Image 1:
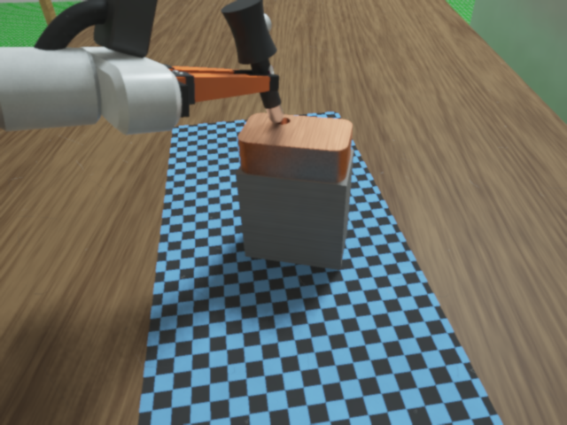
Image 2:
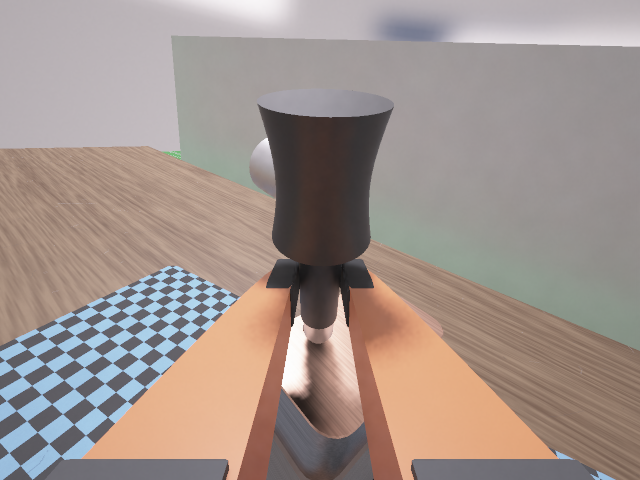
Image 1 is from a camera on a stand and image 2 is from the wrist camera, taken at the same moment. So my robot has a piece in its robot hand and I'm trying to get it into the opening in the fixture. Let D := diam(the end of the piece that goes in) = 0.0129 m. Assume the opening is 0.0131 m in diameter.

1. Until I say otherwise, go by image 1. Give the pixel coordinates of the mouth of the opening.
(282, 120)

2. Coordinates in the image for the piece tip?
(277, 119)

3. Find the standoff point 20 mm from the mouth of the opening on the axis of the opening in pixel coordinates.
(281, 98)

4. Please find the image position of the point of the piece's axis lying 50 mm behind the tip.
(260, 63)

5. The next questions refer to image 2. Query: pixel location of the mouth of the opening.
(317, 329)

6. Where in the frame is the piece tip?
(318, 333)

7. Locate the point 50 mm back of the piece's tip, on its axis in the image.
(320, 248)

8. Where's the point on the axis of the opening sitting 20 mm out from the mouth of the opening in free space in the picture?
(323, 295)

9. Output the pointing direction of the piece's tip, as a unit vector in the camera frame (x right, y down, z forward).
[-0.02, 0.79, 0.61]

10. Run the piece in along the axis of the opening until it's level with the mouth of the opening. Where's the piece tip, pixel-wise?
(317, 337)

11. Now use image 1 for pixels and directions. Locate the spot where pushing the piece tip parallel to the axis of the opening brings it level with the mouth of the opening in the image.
(277, 122)

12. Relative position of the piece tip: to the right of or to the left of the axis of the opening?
Left

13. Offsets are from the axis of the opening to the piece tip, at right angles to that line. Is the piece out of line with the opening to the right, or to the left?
left

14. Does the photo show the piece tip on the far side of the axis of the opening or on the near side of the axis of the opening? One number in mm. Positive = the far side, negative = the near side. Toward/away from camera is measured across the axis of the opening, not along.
-3.0

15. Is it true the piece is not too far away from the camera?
Yes

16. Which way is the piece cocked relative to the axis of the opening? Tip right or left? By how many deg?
Right, 13.3°

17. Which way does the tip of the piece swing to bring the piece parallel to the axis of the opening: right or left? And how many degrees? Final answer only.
Left, 13.3°
